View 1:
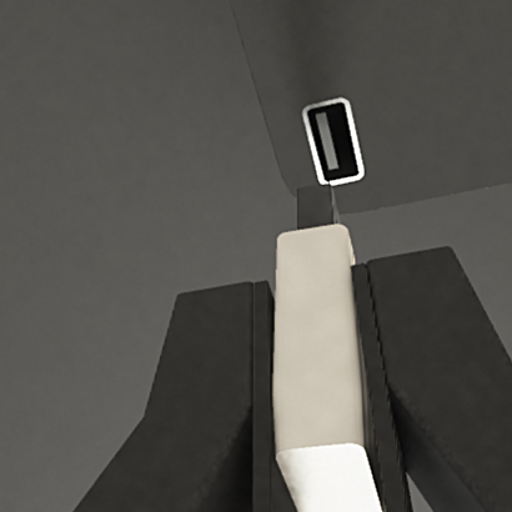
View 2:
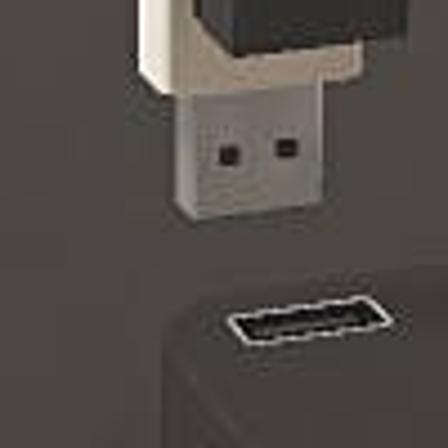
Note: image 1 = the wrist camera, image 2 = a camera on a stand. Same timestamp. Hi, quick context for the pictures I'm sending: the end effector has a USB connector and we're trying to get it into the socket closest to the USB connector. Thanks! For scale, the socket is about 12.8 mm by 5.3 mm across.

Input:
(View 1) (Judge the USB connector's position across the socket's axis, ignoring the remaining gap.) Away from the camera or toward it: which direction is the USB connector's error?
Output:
Away from the camera.

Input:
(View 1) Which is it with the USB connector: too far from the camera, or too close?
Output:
Too far from the camera, 5 mm.

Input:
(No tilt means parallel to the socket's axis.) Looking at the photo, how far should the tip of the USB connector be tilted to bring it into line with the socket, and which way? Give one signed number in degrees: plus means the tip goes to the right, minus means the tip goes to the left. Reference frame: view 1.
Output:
-2.3°

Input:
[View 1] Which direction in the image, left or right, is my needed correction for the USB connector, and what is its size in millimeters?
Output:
Right, 3 mm

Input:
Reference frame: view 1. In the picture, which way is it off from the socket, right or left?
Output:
left

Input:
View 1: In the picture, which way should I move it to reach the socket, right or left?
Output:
right
